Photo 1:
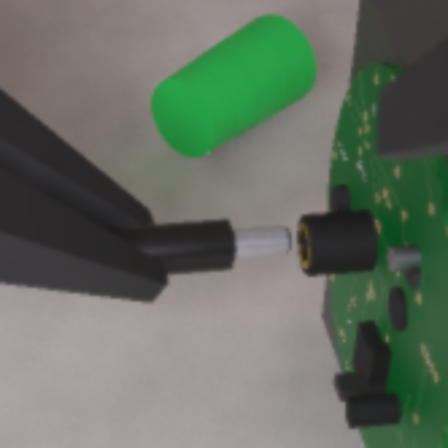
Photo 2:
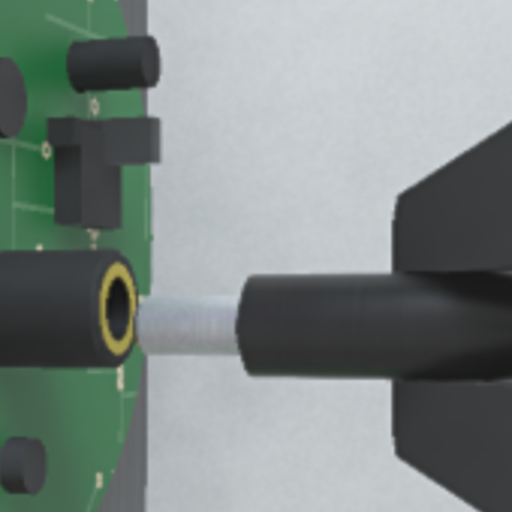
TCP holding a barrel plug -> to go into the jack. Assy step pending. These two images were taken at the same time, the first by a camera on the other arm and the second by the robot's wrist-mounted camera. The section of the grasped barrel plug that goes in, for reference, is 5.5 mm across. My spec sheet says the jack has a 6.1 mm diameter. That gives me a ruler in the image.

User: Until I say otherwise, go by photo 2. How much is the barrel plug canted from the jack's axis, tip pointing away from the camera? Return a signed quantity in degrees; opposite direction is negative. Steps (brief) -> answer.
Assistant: Tip at (140, 325)
30 mm back along its center line: (469, 326)
If it were straight, that would be at (469, 326)
The difference has a component of 0.5 px towards the camera
At about 2.13 px/mm, that's 0.5 / 2.13 = 0.2 mm
Its back end leans asin(0.2 / 30) = 0° that way
=> 0
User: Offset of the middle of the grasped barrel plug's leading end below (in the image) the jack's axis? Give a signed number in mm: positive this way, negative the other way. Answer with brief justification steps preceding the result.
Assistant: Tip at (140, 325), jack at (117, 308)
Gap along the axis ≈ 2.4 mm
Pushed straight in, it lands at (116, 325)
Its miss has a component of 16.7 px down in the image
Scale that way ≈ 10.75 px/mm
Offset = 16.7 / 10.75 = 1.6 mm
=> 1.6
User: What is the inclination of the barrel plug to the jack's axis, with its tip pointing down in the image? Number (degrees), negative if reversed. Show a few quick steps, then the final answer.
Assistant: Tip at (140, 325)
30 mm back along its center line: (469, 326)
If it were straight, that would be at (469, 326)
The difference has a component of 0.2 px up in the image
At about 11.86 px/mm, that's 0.2 / 11.86 = 0.0 mm
Its back end leans asin(0.0 / 30) = 0° that way
=> 0
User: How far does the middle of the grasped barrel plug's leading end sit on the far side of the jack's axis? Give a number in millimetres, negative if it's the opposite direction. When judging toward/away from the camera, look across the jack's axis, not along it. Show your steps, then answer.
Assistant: Photo 2: tip at (140, 325), jack at (117, 308)
Photo 1: tip at (289, 240), jack at (304, 245)
Let g be the gap along the axis, d the offset away from photo 2's camera, and s the offset downward in photo 2
s ≈ 1.6 mm
In photo 2 it looks 2.1 mm out along the axis: 0.92 g + 0.39 d = 2.1
In photo 1 it looks -1.3 mm across the axis (down is positive): 0.79 d - 0.62 s = -1.3
Solving: g = 2.4 mm, d = -0.4 mm
=> -0.4
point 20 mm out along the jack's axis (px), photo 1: (194, 254)
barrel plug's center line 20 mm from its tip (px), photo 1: (180, 248)
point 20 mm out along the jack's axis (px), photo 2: (327, 308)
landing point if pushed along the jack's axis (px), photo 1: (302, 238)
